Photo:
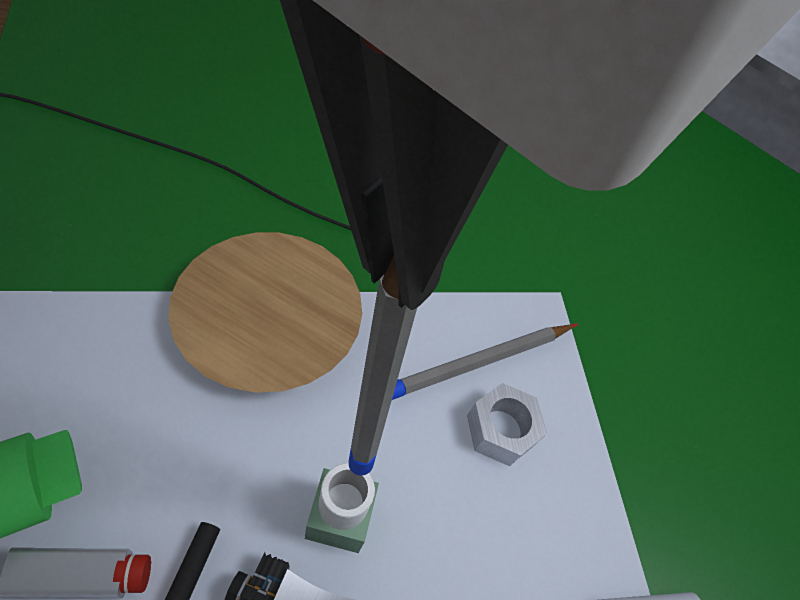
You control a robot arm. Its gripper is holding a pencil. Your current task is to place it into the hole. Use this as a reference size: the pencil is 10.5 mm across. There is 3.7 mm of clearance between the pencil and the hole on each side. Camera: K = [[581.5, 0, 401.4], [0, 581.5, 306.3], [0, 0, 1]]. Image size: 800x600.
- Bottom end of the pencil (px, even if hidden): [360, 463]
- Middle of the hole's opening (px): [348, 489]
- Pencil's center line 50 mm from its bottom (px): [371, 414]
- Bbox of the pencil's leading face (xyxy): [350, 453, 371, 473]
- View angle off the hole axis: 15.7°
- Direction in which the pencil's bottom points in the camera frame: [-0.13, 0.56, 0.82]
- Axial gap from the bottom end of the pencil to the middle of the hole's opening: 28.6 mm
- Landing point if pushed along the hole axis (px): [354, 483]

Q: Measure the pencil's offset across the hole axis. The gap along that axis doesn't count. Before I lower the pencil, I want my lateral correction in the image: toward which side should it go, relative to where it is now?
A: The left.

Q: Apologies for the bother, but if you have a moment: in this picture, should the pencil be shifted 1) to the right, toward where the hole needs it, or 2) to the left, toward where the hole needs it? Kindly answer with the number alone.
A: 2

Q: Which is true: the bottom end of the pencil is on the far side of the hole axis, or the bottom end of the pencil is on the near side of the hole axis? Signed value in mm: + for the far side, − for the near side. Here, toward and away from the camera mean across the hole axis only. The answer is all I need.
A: 3.5

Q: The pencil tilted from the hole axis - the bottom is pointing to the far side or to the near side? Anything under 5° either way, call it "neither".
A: neither
